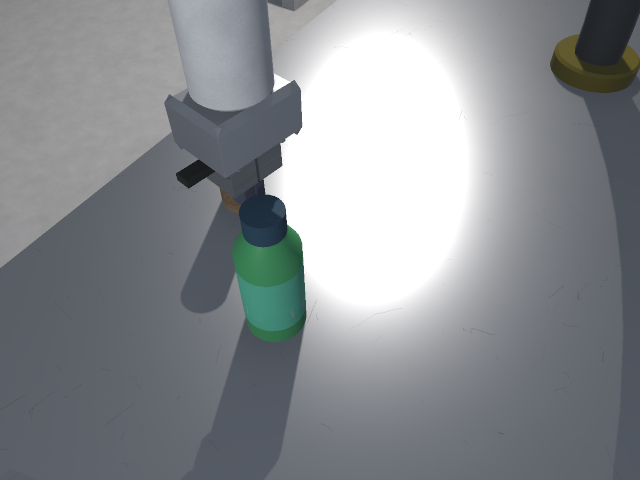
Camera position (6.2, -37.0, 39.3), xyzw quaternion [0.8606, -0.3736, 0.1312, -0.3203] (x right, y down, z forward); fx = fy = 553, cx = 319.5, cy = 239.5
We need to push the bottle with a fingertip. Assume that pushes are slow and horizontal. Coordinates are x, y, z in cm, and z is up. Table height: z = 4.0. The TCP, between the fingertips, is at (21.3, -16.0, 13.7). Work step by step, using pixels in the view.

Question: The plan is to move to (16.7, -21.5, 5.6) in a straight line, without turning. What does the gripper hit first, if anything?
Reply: Path of the gripper's tip: (249, 198) to (266, 357)
Height above the table: 9.7 cm to 1.6 cm
After 0.6 cm, a finger hits the bottle at (246, 200).
Answer: The bottle
